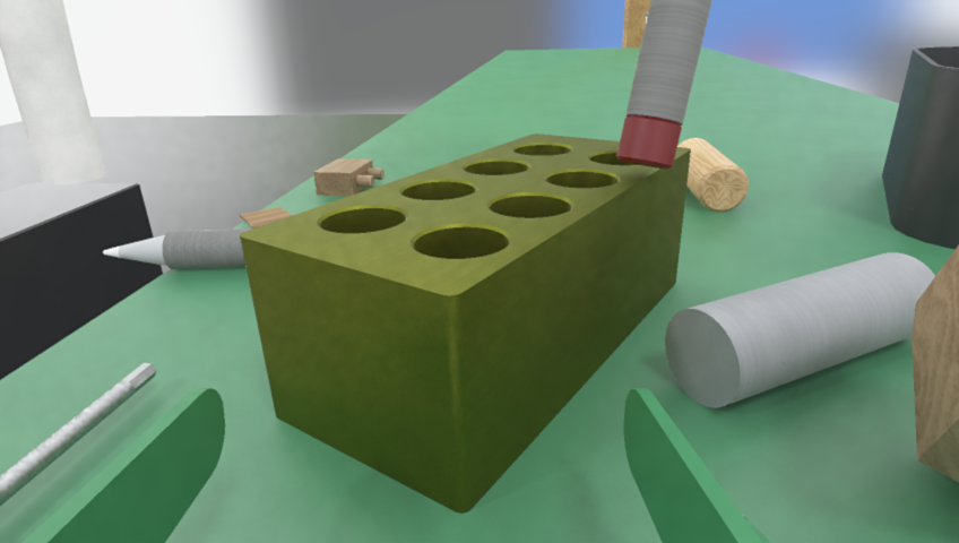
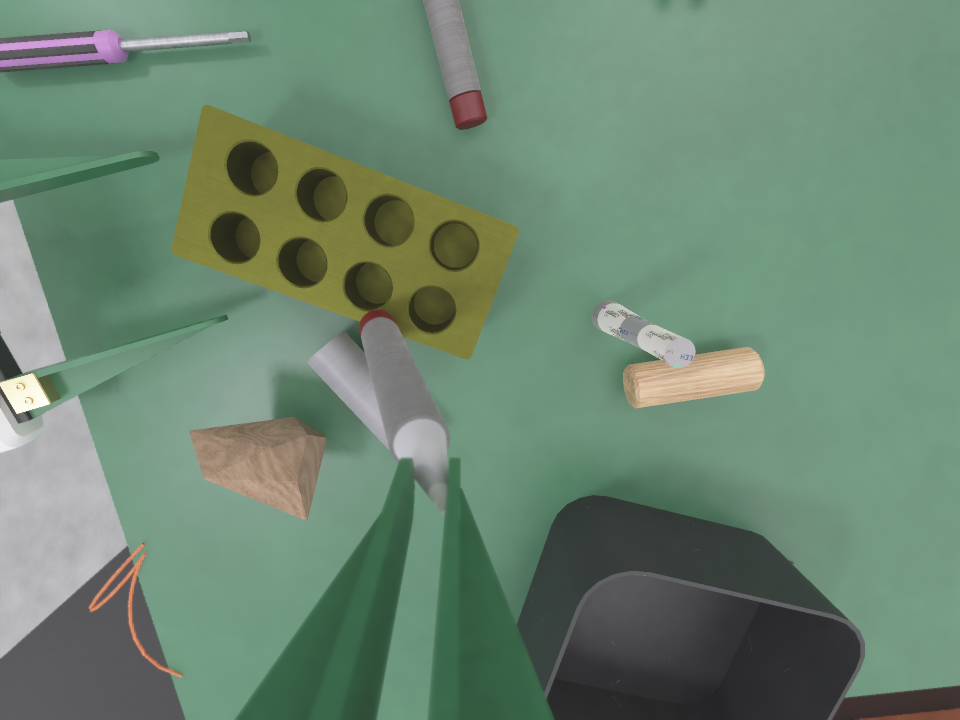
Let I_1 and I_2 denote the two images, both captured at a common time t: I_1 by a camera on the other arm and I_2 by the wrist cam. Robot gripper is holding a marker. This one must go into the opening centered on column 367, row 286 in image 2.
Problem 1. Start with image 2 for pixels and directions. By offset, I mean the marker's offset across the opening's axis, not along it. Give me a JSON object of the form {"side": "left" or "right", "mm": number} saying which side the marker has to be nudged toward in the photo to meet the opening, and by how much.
{"side": "left", "mm": 4}
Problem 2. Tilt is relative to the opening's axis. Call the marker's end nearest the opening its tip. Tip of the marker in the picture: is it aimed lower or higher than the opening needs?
higher
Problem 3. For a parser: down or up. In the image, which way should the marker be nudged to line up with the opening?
up
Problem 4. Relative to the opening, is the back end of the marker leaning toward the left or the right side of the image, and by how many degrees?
Toward the right side, 16 degrees
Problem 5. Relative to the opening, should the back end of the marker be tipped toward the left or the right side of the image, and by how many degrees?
Toward the left side, 16 degrees
